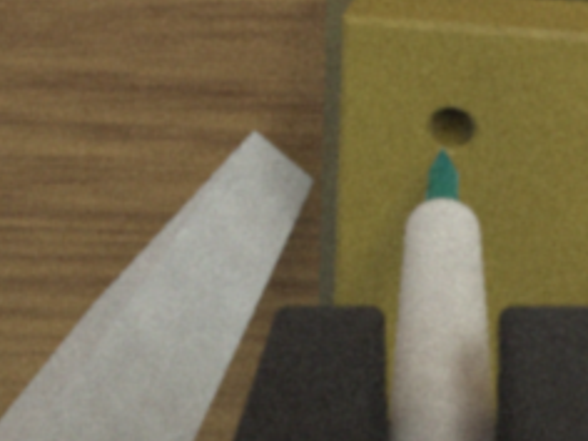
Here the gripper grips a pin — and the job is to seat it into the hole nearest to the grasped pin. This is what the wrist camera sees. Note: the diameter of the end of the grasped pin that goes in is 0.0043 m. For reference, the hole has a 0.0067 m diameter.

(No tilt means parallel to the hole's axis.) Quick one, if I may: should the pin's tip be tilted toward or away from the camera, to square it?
Away
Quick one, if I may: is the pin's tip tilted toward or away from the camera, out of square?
Toward
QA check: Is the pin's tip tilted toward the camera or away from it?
The tip is tilted 2° toward the camera.
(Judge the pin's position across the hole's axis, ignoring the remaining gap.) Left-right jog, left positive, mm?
-1 mm
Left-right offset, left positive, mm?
1 mm
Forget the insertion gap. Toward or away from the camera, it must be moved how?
Toward the camera
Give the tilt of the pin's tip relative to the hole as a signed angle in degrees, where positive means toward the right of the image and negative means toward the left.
-3°
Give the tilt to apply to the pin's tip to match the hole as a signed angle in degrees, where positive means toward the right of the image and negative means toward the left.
+3°
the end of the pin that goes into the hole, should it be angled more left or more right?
right
